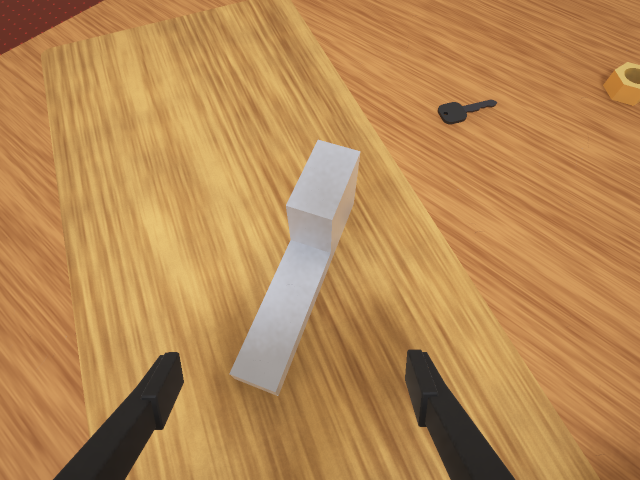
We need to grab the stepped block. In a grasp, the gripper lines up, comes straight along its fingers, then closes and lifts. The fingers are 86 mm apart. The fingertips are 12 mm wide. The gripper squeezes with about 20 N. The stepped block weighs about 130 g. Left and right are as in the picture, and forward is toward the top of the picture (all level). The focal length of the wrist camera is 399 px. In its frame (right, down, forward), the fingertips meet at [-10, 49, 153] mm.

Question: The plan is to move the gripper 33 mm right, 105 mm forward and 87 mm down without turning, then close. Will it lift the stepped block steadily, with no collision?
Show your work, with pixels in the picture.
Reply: Open fingertips: [292, 237] and [414, 235]
Their height above the table: 12 mm
Way in: a finger hits the stepped block at [284, 256].
Answer: No
